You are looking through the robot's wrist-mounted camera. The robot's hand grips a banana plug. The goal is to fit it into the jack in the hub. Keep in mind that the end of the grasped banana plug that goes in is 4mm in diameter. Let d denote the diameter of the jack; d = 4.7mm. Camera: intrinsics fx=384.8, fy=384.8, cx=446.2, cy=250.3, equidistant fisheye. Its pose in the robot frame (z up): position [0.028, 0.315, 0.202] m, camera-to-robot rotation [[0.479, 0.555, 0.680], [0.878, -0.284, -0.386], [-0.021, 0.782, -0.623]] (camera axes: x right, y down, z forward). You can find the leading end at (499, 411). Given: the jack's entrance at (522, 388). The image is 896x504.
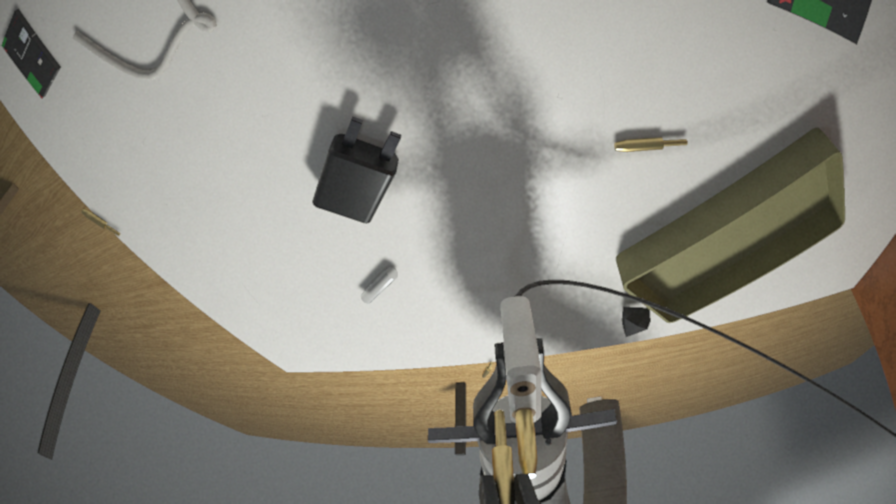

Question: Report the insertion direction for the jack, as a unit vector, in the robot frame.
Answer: [0.29, -0.13, -0.95]
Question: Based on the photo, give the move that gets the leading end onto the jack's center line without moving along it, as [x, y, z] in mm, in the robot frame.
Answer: [-3.3, 11.6, -2.6]
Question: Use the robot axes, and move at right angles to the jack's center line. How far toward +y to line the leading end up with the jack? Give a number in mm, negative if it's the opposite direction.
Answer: +11.6
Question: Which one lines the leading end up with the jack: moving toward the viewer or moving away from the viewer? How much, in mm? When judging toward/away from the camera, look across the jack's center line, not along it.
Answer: 7.2 mm toward
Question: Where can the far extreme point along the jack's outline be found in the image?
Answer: (522, 392)
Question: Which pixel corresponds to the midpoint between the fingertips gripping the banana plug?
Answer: (503, 481)
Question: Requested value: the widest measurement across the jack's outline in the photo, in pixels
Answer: 12
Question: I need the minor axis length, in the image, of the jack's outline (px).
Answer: 7
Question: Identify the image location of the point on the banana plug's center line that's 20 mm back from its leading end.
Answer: (502, 454)
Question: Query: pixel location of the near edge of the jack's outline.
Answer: (522, 385)
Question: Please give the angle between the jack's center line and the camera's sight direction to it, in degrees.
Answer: 54
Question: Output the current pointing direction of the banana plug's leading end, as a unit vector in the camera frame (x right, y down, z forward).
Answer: [0.04, -0.54, 0.84]
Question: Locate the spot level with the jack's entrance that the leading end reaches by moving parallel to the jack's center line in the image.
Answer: (498, 401)
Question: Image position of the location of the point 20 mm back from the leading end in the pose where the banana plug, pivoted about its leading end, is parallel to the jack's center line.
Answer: (501, 454)
